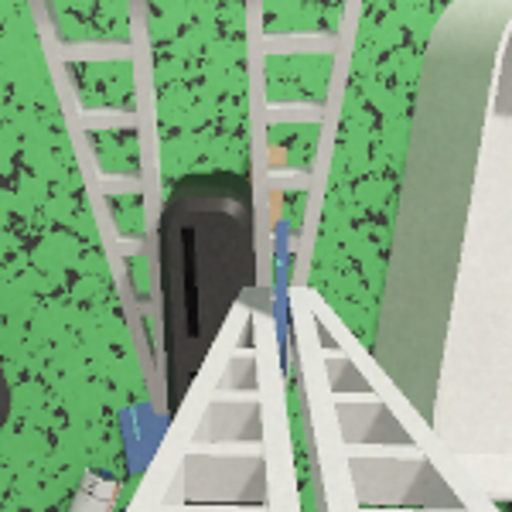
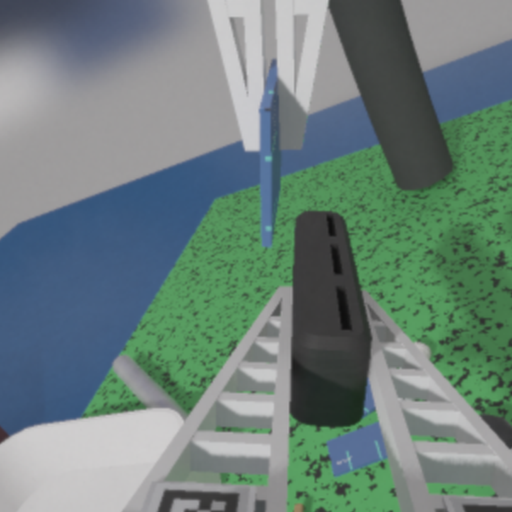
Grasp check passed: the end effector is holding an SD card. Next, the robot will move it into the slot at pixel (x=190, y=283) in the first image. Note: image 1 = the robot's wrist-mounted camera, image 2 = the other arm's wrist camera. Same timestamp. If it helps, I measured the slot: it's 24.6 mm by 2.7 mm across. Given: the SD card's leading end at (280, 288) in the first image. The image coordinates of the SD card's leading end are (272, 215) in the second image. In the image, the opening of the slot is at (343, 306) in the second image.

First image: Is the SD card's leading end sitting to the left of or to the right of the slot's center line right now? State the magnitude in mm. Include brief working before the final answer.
Leading end at (280, 288), slot at (190, 283)
Gap along the axis ≈ 27.4 mm
Pushed straight in, it lands at (281, 243)
Its miss has a component of 84.7 px right
Scale that way ≈ 4.82 px/mm
Offset = 84.7 / 4.82 = 17.6 mm
=> 17.6 mm right
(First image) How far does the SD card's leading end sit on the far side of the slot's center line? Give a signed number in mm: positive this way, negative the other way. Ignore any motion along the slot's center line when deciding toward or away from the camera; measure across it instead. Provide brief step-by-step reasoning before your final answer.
The first image: leading end at (280, 288), slot at (190, 283)
The second image: leading end at (272, 215), slot at (343, 306)
Let g be the gap along the axis, d the offset away from the first image's camera, and s the offset to the right in the first image
s ≈ 17.6 mm
In the first image it looks -3.2 mm out along the axis: 0.34 g + 0.93 d - 0.1 s = -3.2
In the second image it looks 19.4 mm out along the axis: 0.89 g + 0.46 d + 0.03 s = 19.4
Solving: g = 27.1 mm, d = -11.5 mm
=> -11.5
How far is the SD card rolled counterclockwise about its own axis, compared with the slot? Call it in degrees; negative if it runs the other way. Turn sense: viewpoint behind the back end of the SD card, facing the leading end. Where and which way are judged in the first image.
-3
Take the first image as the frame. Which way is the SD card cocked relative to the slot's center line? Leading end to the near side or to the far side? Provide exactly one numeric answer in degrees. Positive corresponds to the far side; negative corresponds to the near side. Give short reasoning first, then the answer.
Leading end at (280, 288)
30 mm back along its center line: (280, 297)
If it were straight, that would be at (279, 353)
The difference has a component of 53.1 px to the near side
At about 6.02 px/mm, that's 53.1 / 6.02 = 8.8 mm
Its back end leans asin(8.8 / 30) = 17° that way, so its leading end points to the far side
=> 17
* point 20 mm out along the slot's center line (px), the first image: (181, 318)
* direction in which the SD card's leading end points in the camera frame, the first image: [0.09, 0.03, 1.00]
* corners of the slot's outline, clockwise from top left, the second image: (335, 285), (345, 286), (352, 330), (341, 330)
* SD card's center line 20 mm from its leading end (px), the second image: (271, 136)
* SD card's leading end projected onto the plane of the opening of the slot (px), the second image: (269, 318)
